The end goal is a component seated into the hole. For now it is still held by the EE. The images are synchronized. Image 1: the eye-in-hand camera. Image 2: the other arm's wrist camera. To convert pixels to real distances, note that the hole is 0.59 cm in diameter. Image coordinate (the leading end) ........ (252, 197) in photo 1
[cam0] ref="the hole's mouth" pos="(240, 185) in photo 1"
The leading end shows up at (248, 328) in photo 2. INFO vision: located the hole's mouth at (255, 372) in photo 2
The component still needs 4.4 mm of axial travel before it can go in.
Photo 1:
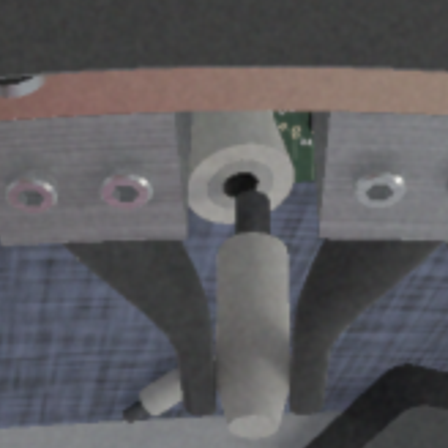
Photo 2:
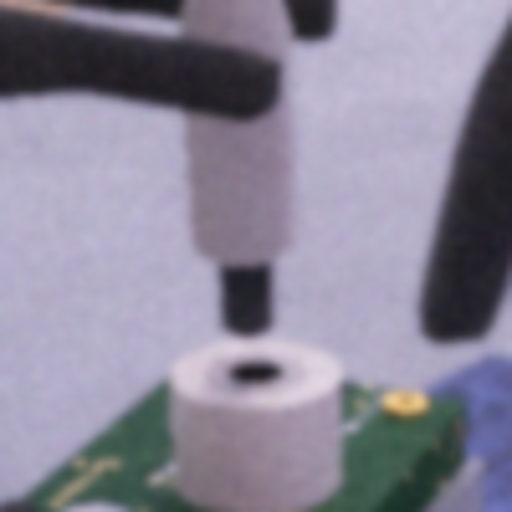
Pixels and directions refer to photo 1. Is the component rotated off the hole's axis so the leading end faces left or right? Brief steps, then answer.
Leading end at (252, 197)
30 mm back along its center line: (253, 363)
If it were straight, that would be at (303, 349)
The difference has a component of 52.4 px left
At about 7.29 px/mm, that's 52.4 / 7.29 = 7.2 mm
Its tail end leans asin(7.2 / 30) = 14° that way, so its leading end points right
=> Right
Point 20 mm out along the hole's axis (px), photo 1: (271, 277)
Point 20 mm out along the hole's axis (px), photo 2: (252, 183)
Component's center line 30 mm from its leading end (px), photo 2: (235, 61)
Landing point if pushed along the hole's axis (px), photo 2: (249, 368)
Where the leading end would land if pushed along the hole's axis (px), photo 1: (246, 179)
